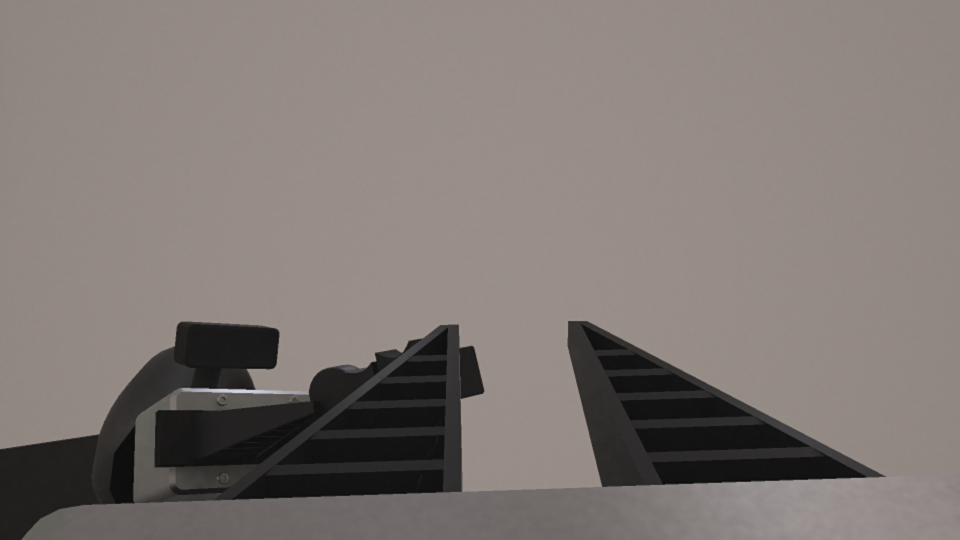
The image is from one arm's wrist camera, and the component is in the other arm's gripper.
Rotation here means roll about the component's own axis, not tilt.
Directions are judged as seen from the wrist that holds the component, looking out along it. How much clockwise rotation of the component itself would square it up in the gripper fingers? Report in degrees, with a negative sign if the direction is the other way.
-12
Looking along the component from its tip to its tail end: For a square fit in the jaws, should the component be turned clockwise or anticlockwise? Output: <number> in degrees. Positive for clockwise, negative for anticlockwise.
+12
